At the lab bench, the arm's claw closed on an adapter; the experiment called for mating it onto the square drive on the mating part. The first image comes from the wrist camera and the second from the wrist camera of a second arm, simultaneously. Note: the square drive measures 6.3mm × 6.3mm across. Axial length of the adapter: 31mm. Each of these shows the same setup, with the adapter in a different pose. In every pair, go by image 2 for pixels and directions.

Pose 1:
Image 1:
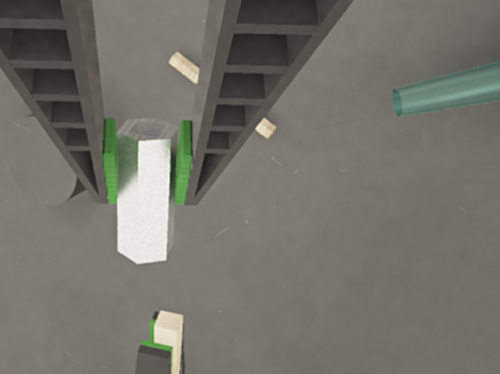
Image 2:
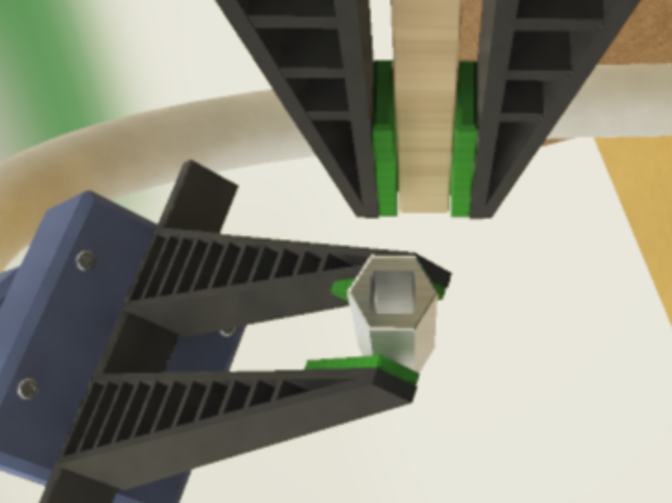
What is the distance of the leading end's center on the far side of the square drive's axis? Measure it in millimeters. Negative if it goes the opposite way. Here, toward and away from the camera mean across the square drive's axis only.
-5.3
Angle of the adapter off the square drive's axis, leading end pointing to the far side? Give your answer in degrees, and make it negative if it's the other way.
0.0
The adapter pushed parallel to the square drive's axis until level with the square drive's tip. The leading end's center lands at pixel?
(388, 229)
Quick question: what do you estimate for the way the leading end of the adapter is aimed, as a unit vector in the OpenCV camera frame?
[0.01, -0.38, -0.92]

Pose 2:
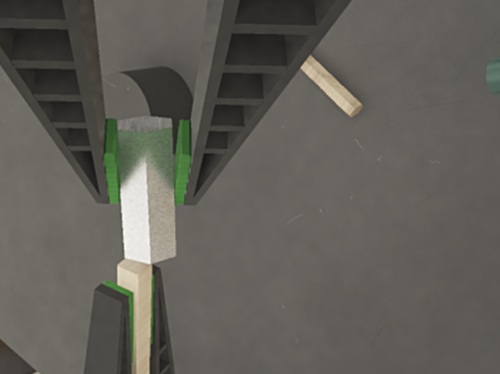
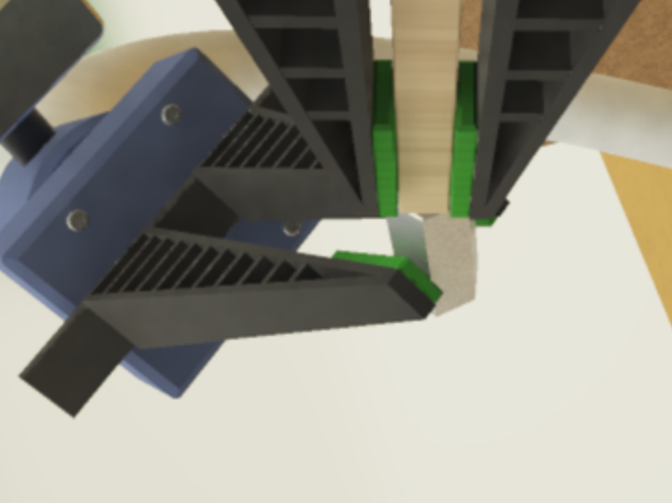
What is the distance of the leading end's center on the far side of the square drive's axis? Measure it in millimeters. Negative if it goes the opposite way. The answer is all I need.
4.4
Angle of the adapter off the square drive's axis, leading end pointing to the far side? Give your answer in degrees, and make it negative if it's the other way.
7.4
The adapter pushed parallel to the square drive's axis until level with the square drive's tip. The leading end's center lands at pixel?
(426, 159)
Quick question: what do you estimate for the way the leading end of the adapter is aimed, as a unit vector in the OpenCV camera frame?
[-0.07, -0.50, -0.86]
